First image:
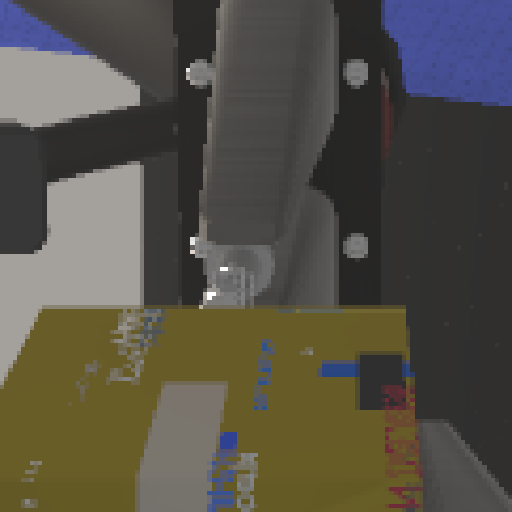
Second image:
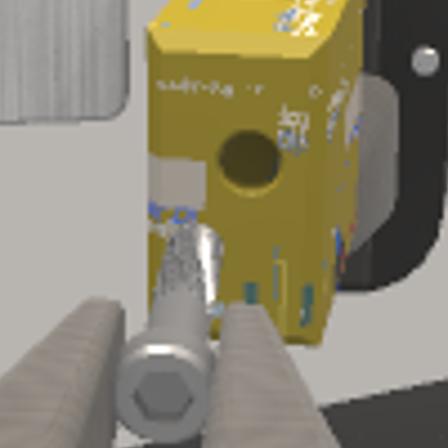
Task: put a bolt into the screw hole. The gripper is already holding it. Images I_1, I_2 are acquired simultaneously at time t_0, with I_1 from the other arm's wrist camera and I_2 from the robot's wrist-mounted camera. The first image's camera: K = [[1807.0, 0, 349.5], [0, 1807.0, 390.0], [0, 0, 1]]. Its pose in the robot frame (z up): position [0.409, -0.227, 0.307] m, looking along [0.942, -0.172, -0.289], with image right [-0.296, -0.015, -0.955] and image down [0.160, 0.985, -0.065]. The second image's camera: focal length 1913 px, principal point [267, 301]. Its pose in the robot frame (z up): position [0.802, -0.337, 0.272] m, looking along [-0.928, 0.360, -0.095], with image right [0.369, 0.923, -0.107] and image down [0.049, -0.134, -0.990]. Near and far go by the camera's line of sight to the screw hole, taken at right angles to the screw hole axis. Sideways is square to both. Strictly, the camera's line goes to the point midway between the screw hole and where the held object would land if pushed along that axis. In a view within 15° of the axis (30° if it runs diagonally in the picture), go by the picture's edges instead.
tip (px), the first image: [221, 319]
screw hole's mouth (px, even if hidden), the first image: [189, 409]
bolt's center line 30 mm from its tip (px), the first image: [237, 271]
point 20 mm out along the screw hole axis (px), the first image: [203, 348]
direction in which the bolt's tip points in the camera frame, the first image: [-0.01, 0.26, -0.97]
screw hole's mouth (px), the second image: [249, 162]
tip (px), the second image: [195, 248]
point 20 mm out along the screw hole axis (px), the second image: [222, 217]
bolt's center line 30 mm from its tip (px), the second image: [170, 363]
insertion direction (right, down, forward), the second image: [0.14, -0.35, 0.93]
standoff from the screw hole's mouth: 24.9 mm
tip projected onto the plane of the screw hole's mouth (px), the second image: [232, 177]
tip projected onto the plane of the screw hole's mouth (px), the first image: [206, 392]
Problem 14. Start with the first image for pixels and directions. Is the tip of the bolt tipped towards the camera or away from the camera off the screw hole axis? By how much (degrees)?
towards, 5°
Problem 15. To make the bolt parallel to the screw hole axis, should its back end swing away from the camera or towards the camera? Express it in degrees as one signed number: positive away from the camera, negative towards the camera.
-5
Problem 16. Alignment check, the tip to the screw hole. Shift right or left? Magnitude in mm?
left, 1.4 mm
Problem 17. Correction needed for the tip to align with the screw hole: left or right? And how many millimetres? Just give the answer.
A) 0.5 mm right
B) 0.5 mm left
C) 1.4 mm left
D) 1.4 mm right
C
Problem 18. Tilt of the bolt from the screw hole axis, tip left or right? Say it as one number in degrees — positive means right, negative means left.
-2
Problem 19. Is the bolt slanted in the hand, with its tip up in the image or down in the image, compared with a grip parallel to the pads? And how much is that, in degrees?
0°
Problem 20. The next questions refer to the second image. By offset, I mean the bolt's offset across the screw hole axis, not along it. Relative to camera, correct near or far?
Near
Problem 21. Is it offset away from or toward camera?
Away
